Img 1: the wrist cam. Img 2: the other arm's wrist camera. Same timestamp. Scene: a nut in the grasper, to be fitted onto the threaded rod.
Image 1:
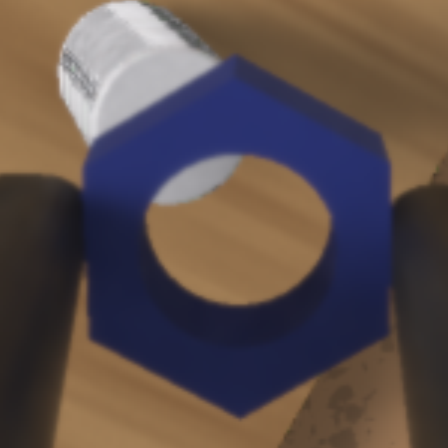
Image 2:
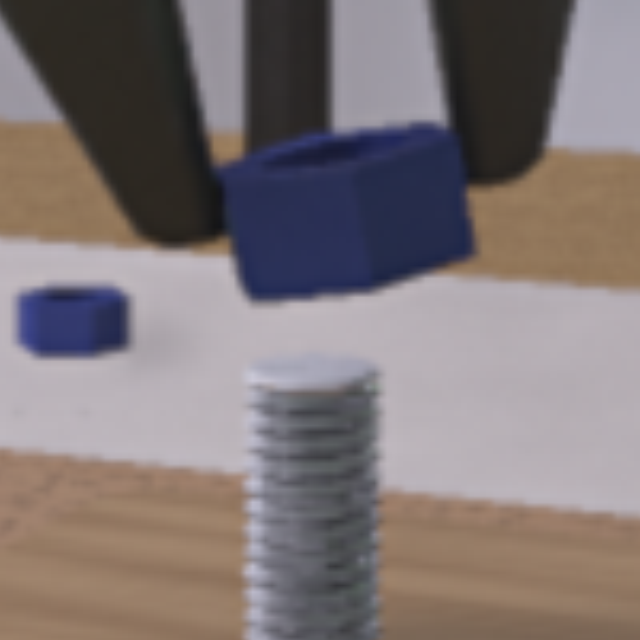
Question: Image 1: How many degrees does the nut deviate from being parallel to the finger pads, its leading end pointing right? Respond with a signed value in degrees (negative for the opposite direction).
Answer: 0

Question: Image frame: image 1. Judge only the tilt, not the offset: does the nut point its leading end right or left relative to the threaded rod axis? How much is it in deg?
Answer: 11 degrees right

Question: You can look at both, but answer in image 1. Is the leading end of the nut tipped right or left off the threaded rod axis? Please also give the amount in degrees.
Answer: 11 degrees right

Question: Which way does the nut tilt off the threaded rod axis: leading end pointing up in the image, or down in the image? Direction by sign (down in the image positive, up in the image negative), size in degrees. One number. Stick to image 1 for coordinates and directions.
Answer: +1

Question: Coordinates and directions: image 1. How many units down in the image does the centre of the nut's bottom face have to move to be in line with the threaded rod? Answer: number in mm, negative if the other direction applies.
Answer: -3.6

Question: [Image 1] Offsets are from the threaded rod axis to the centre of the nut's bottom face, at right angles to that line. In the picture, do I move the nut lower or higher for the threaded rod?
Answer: Move it higher in the picture.
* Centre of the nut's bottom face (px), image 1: (238, 215)
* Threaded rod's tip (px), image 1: (172, 127)
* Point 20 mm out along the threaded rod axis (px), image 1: (232, 207)
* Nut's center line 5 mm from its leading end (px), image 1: (238, 236)
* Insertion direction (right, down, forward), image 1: [-0.18, -0.28, 0.94]
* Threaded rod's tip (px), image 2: (313, 367)
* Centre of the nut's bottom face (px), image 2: (356, 270)
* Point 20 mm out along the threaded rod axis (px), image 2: (313, 87)
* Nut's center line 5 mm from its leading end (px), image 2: (342, 200)
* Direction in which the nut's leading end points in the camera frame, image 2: [0.17, 0.96, 0.20]
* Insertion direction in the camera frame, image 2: [-0.02, 0.98, 0.19]
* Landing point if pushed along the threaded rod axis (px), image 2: (355, 378)
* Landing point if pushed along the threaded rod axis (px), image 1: (215, 184)

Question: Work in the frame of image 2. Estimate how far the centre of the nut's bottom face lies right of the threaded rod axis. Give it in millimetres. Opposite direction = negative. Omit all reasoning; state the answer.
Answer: +3.0

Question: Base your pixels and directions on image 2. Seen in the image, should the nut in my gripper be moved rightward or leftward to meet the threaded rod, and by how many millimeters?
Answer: Leftward, 3.0 mm
